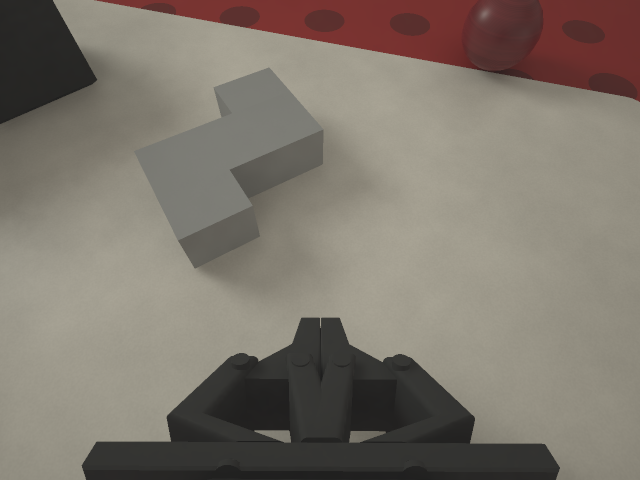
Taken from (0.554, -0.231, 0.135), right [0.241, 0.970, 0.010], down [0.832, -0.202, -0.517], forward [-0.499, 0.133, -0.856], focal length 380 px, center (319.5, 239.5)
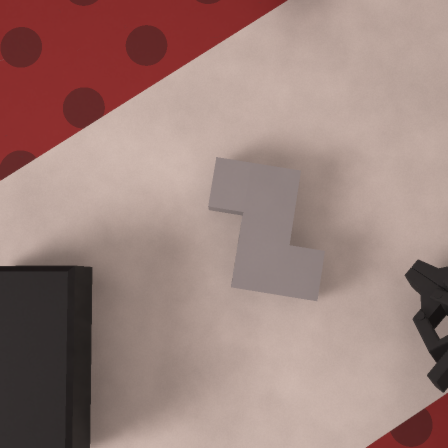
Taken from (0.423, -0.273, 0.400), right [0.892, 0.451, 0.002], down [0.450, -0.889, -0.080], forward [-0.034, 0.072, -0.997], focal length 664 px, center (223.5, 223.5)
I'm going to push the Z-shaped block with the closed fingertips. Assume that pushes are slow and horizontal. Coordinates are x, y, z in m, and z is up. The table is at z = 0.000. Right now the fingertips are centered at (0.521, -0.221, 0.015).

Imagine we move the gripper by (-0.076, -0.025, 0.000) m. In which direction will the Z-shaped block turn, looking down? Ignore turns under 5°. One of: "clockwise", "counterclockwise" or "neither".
clockwise

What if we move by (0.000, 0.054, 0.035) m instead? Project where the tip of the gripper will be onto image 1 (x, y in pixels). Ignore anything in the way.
(526, 250)
